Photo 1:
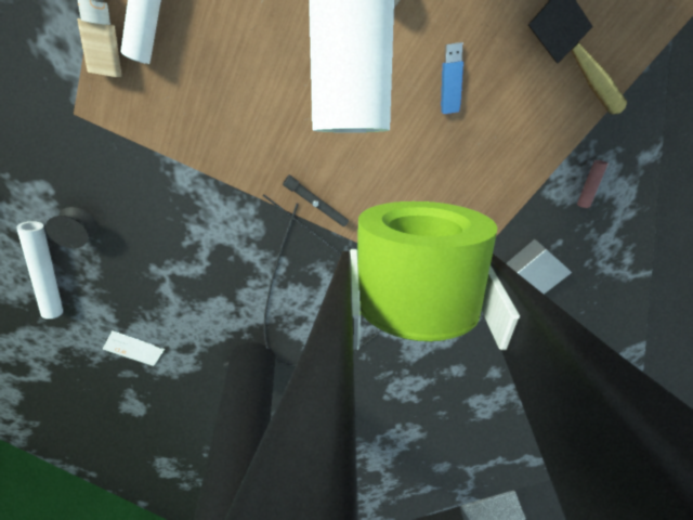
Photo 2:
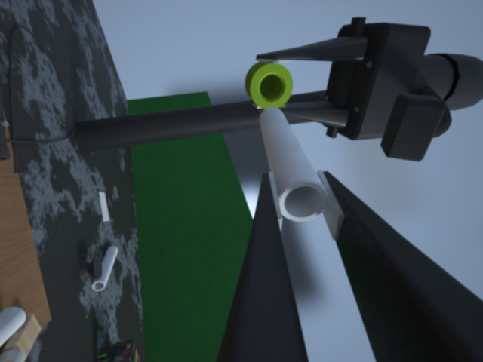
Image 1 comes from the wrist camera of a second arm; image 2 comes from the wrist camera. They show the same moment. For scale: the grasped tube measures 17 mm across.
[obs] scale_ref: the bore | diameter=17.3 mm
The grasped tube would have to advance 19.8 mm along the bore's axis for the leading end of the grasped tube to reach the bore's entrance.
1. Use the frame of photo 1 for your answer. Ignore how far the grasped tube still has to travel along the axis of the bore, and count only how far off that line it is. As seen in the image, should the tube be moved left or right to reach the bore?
Right
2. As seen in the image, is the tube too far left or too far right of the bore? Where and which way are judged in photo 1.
Too far left
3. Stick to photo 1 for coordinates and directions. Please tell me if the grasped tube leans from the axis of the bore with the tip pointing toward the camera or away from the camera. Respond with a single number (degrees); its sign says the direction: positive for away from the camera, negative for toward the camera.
-9
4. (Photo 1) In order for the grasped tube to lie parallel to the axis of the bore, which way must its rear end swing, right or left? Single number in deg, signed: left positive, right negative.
-1
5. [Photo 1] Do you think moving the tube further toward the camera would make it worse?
No
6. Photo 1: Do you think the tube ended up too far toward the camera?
No
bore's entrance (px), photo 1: (425, 220)
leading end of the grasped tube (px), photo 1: (351, 130)
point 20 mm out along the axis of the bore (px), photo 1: (434, 131)
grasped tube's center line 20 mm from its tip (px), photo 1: (351, 26)
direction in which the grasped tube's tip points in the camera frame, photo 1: [0.00, 0.96, 0.29]
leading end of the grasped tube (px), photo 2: (271, 119)
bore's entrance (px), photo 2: (271, 87)
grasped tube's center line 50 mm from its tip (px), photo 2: (281, 146)
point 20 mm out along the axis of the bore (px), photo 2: (279, 92)
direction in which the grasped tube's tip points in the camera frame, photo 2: [0.00, -0.50, 0.87]
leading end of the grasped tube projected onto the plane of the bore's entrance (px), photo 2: (264, 112)
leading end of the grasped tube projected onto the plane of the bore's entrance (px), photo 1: (350, 215)
